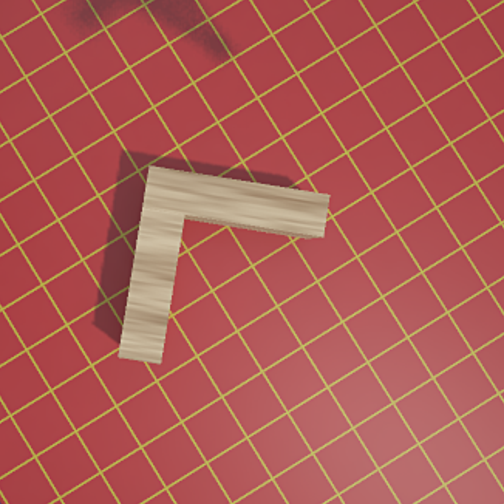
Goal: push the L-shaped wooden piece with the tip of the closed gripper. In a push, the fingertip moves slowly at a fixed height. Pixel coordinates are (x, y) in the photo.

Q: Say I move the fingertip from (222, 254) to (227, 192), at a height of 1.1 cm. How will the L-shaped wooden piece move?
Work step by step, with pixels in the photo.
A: In the photo, it goes mostly up.
The center of mass is at (196, 240).
The push's line passes right of the center of mass.
Pushing up, right of the center of mass, turns it counterclockwise.
Answer: It slides, and turns counterclockwise by about 15° (seen from above).
